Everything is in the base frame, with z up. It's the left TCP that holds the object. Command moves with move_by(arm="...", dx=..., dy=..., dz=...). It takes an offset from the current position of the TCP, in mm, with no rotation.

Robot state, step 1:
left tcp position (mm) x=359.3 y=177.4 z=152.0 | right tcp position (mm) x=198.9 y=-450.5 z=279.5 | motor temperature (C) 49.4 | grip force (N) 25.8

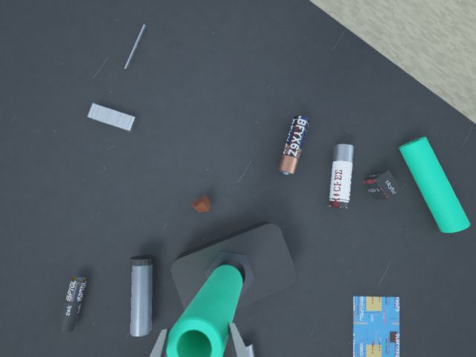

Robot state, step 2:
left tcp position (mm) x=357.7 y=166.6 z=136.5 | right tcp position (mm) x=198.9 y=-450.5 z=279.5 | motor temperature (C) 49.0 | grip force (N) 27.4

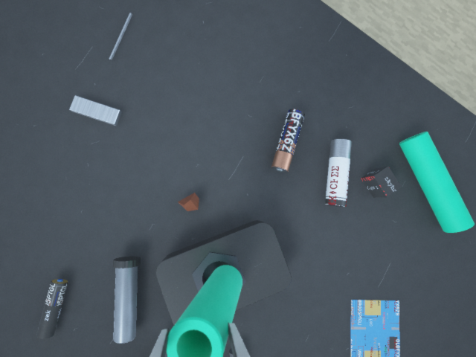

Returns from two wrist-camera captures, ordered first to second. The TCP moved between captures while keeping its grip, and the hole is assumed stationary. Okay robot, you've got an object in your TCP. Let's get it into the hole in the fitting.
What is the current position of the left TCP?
x=357.7 y=166.6 z=136.5
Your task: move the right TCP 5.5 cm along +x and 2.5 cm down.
move_by(arm="right", dx=55.0, dy=0.0, dz=-25.0)
